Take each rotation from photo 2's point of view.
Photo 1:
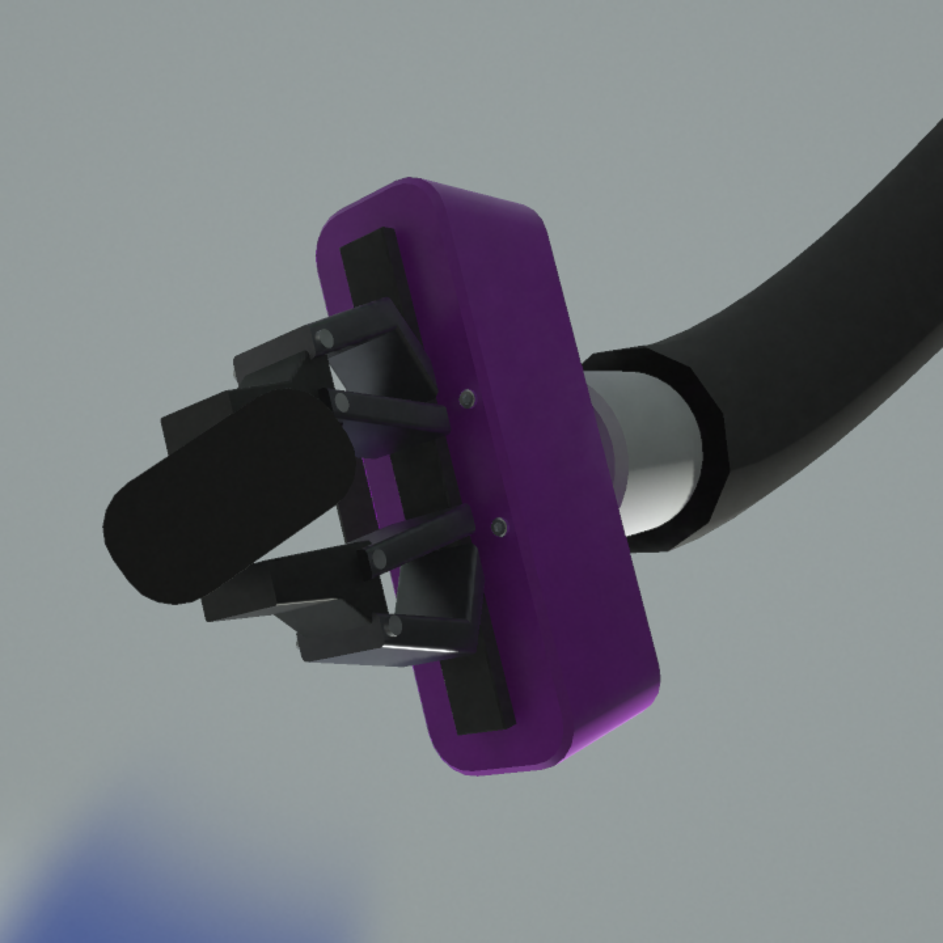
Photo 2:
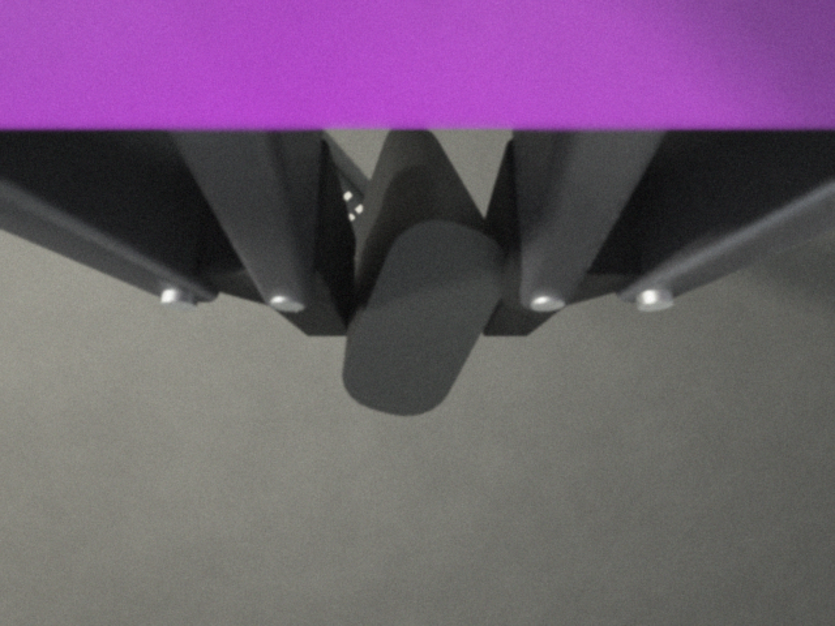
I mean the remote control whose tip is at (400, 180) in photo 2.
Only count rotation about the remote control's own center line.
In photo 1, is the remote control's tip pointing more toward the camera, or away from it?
toward
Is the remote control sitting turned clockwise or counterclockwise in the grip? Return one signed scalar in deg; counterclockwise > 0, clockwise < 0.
-22
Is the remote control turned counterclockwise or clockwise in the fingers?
clockwise
